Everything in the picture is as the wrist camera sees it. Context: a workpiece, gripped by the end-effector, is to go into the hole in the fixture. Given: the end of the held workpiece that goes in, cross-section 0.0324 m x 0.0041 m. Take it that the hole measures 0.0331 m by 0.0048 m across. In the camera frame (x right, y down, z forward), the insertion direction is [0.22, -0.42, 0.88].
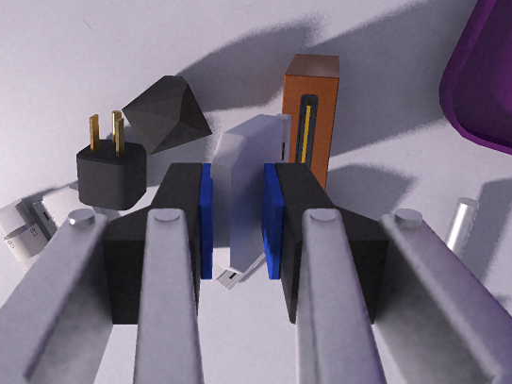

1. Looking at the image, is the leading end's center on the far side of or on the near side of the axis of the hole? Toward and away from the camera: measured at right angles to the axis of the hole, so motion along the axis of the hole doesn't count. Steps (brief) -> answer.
Leading end at [281, 168], hole at [305, 141]
Gap along the axis ≈ 36.7 mm
Pushed straight in, it lands at [292, 131]
Its miss has a component of 7.3 px to the near side
Scale that way ≈ 2.68 px/mm
Offset = 7.3 / 2.68 = 2.7 mm
Answer: near side
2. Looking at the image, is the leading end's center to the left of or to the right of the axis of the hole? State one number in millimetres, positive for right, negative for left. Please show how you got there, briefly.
Leading end at [281, 168], hole at [305, 141]
Gap along the axis ≈ 36.7 mm
Pushed straight in, it lands at [292, 131]
Its miss has a component of 14.7 px left
Scale that way ≈ 2.8 px/mm
Offset = 14.7 / 2.8 = 5.2 mm
Answer: -5.2
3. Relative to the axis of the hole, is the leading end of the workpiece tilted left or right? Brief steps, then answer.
Leading end at [281, 168]
30 mm back along its center line: [231, 208]
If it were straight, that would be at [268, 215]
The difference has a component of 37.6 px left
At about 4.21 px/mm, that's 37.6 / 4.21 = 8.9 mm
Its tail end leans asin(8.9 / 30) = 17° that way, so its leading end points right
Answer: right
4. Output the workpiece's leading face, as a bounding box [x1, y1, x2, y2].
[272, 112, 292, 219]
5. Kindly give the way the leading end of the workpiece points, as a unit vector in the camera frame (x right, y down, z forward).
[0.50, -0.37, 0.78]
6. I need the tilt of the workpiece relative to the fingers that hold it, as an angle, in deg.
30
